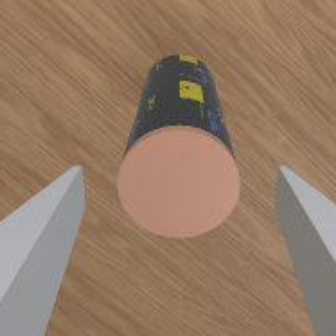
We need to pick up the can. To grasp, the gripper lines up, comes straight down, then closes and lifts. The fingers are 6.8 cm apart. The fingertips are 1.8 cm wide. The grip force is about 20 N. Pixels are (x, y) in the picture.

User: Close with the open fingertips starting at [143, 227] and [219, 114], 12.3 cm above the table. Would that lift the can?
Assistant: Yes.
